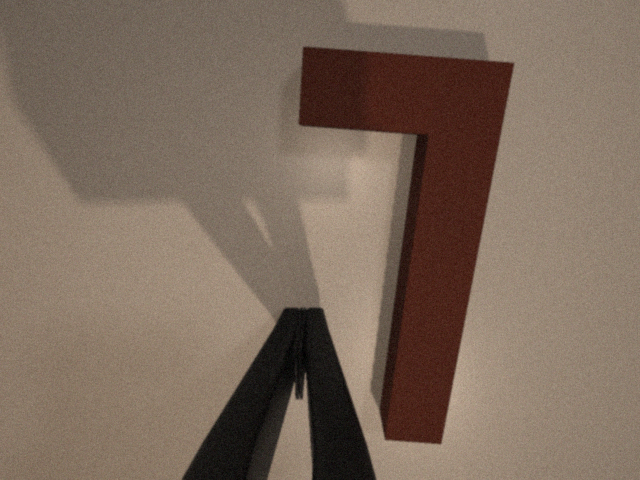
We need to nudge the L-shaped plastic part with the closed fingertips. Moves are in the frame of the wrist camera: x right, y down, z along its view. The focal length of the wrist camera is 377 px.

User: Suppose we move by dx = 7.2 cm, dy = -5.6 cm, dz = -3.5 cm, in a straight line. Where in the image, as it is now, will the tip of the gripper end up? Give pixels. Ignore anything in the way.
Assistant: (535, 172)

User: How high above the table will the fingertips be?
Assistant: 2.4 cm

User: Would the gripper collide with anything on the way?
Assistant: Yes

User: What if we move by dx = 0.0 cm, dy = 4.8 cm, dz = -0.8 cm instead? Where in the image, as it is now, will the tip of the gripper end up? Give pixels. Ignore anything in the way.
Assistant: (303, 461)

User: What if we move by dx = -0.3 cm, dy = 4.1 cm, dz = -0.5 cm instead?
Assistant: (296, 440)
